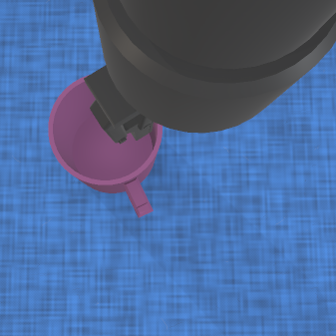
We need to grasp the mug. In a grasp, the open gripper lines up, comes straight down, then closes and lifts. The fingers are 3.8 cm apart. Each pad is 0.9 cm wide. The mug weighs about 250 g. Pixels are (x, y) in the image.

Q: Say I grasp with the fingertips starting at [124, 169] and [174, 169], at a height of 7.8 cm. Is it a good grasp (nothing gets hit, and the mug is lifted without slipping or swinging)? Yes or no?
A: Yes
